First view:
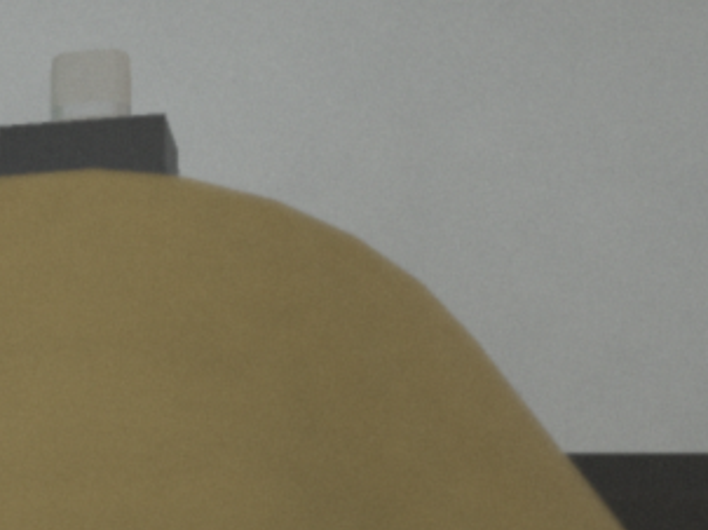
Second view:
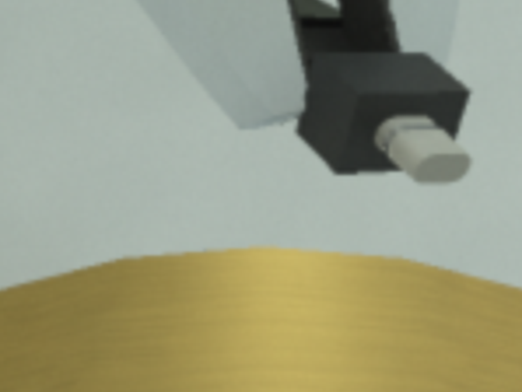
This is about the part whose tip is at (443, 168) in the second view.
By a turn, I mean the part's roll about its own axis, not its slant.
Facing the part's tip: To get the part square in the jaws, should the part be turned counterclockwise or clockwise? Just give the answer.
counterclockwise
